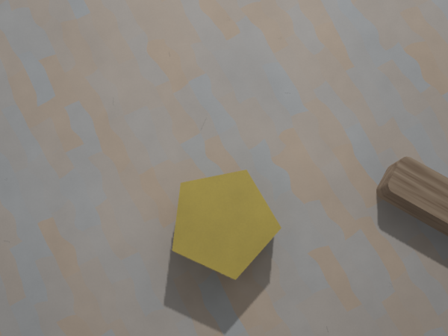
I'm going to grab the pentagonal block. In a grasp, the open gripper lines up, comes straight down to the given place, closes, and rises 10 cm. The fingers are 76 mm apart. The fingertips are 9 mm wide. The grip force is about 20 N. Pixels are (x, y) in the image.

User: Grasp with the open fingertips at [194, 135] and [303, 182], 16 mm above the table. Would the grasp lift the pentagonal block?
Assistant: No.
